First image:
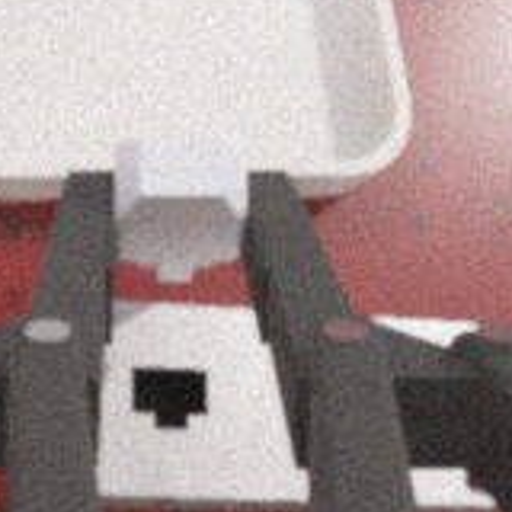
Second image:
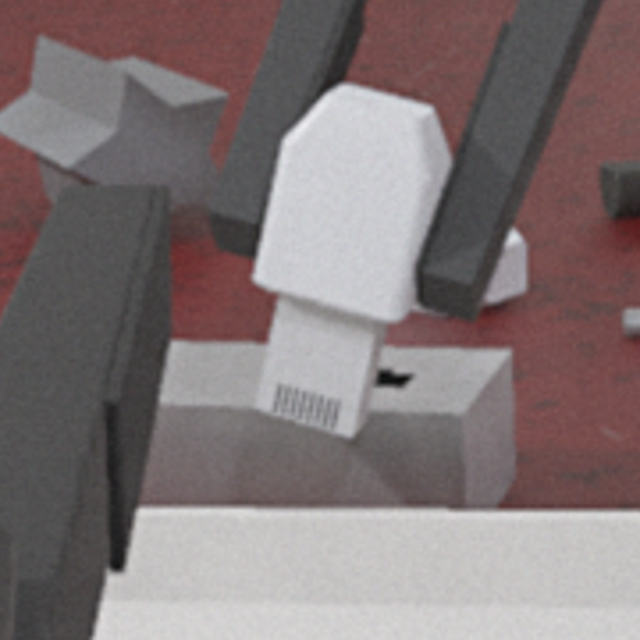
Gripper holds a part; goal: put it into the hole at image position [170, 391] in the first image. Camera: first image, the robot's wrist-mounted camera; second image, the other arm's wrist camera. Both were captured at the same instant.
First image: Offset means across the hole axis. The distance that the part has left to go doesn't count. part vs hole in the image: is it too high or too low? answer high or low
high
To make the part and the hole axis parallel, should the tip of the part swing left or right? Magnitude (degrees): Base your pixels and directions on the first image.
left, 15°
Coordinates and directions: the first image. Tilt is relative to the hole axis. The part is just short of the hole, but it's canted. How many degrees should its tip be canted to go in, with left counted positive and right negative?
+15°
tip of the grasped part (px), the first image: (174, 247)
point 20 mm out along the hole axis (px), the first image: (211, 364)
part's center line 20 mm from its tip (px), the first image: (178, 208)
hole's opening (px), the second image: (362, 379)
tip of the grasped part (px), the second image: (310, 417)
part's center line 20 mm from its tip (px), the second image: (347, 251)
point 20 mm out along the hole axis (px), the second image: (356, 218)
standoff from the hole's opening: 1.6 mm
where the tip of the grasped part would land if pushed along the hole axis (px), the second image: (310, 430)
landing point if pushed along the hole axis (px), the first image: (171, 250)
